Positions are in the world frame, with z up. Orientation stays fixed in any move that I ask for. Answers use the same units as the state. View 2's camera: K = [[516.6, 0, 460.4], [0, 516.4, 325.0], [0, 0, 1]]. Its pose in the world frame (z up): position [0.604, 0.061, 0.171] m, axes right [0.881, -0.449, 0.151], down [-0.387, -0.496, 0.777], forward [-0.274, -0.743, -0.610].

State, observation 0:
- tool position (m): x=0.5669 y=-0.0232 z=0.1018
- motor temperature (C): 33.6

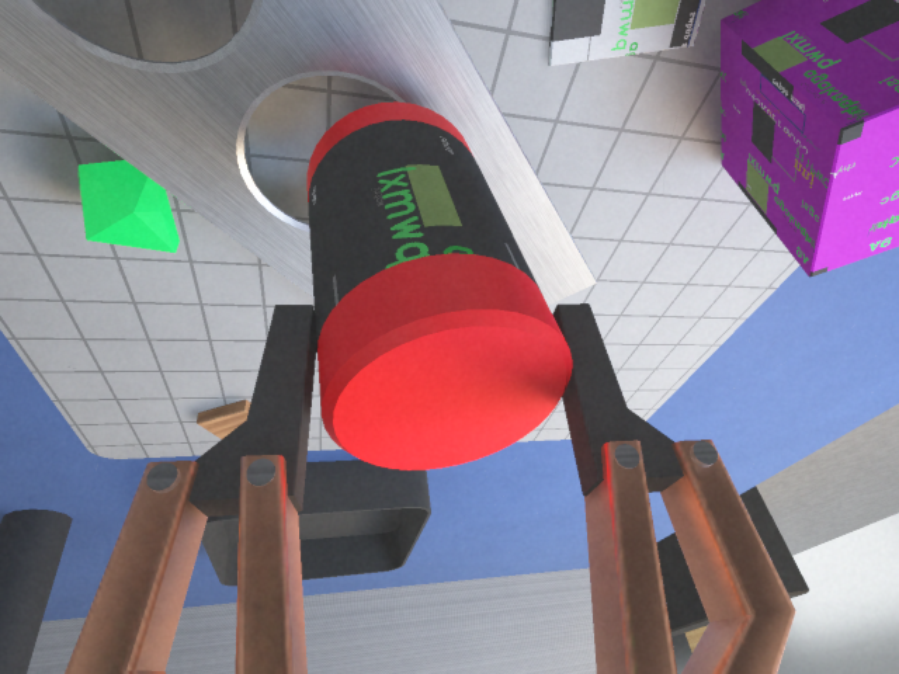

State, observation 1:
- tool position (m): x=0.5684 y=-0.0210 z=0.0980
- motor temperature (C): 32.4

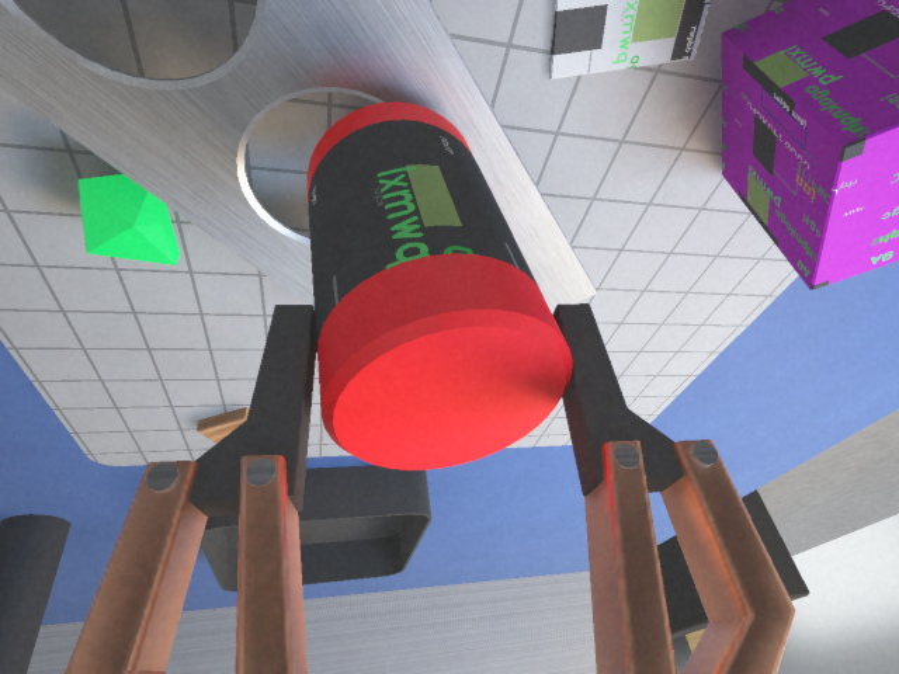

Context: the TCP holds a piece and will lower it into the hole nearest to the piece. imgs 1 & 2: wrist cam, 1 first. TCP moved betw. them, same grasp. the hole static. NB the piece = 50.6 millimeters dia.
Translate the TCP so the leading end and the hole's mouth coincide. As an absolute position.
x=0.5520 y=-0.0161 z=0.0900
